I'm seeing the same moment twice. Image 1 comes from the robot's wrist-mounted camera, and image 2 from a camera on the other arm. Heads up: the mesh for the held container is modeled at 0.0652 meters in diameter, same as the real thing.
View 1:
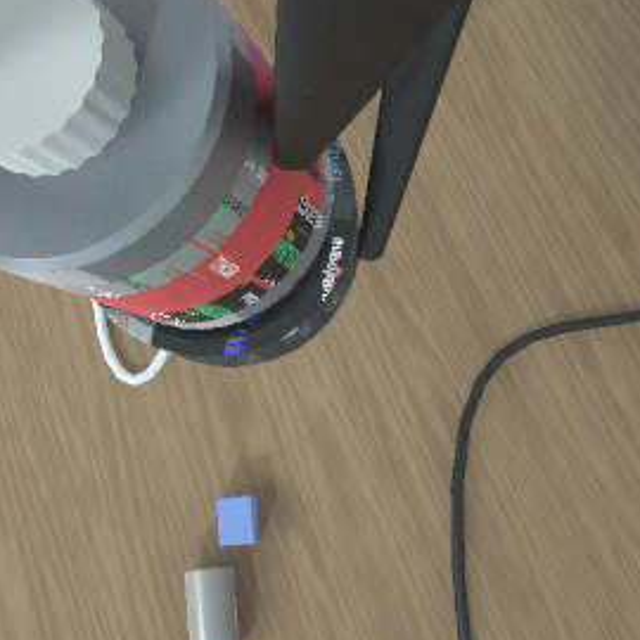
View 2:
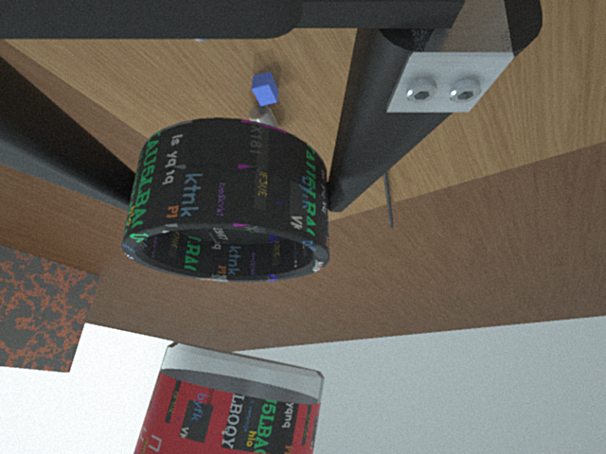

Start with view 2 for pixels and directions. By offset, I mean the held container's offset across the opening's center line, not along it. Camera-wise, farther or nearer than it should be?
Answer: Farther
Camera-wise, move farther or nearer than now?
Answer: Nearer
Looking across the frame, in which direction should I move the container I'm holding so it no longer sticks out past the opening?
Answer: To the left.
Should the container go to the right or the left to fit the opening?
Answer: It should go to the left.
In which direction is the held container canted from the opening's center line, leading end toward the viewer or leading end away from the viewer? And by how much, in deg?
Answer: 3° toward
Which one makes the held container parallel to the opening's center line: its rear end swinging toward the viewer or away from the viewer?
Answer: Toward
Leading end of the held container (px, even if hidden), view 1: x=209, y=200
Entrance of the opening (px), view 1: x=210, y=209
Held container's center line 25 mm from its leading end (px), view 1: x=167, y=170
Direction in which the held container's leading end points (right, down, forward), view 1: [0.32, 0.26, 0.91]
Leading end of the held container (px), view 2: x=248, y=356
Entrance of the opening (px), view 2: x=230, y=260
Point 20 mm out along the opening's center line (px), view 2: x=227, y=306
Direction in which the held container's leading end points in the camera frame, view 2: [0.19, -0.92, 0.35]
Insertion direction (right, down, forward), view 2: [0.00, -0.93, 0.37]
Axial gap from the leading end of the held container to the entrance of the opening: 3.96 cm
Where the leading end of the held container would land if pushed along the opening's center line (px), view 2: x=253, y=264
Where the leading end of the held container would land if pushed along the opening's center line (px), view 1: x=235, y=235
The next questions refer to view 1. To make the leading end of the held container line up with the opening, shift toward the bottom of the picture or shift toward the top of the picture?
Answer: Up
